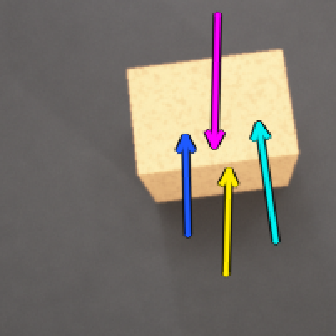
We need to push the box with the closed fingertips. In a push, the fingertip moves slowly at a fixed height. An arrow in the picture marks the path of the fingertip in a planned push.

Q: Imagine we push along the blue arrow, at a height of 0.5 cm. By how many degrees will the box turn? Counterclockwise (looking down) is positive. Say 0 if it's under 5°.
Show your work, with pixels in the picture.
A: The push goes from (187, 234) to (185, 136).
In the picture, it goes mostly up.
The center of mass is at (214, 132). Projected to the push's height, it's at (216, 146).
The push's line passes left of the center of mass.
Pushing up, left of the center of mass, turns it clockwise.
Answer: -42
